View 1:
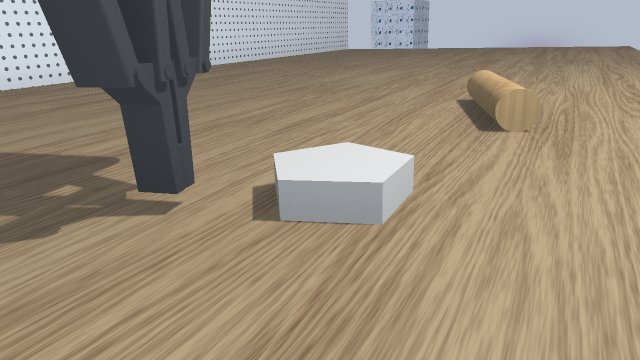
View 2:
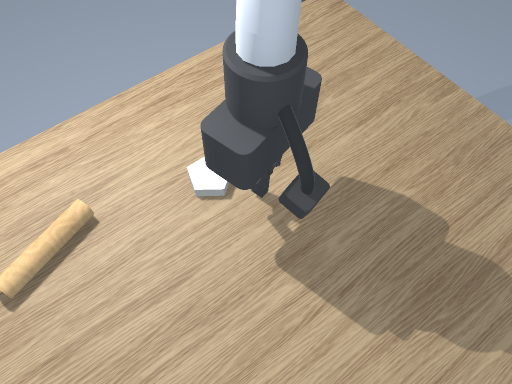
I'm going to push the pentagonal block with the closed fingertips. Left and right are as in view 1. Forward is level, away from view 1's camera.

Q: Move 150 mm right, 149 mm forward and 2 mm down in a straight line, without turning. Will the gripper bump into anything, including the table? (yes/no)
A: no
